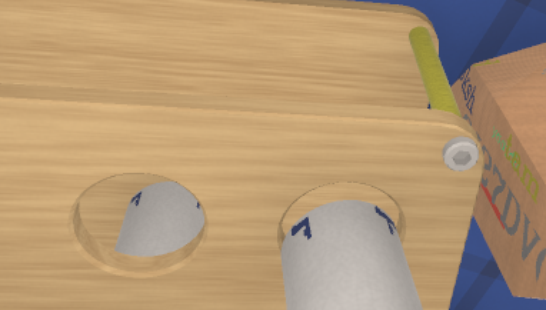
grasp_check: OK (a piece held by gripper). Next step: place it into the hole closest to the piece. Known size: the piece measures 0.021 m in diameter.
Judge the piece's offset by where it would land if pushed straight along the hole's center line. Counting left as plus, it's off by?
0.6 mm
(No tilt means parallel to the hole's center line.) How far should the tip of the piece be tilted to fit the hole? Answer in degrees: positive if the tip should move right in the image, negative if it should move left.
+6°
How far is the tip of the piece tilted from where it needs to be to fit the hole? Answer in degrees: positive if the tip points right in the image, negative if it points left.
-6°
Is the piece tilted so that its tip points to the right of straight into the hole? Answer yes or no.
no
